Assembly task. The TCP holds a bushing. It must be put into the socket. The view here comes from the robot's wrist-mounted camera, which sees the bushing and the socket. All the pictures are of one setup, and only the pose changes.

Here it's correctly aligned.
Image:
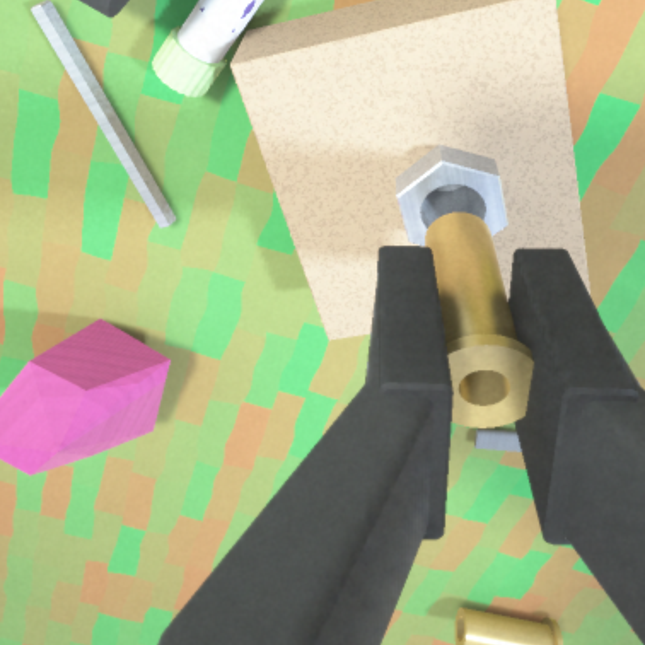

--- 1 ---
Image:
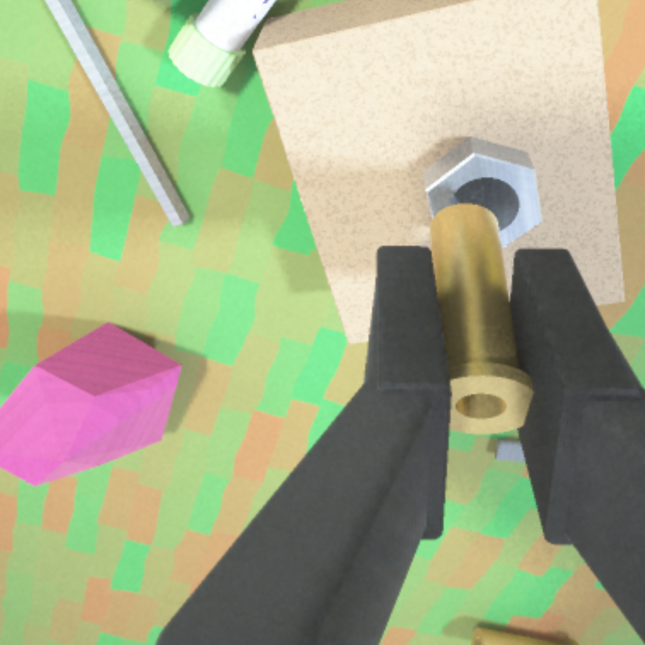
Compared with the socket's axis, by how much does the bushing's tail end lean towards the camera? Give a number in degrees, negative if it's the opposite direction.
-12.3
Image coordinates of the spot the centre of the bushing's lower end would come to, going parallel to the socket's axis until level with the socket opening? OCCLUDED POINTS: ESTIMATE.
[460, 211]
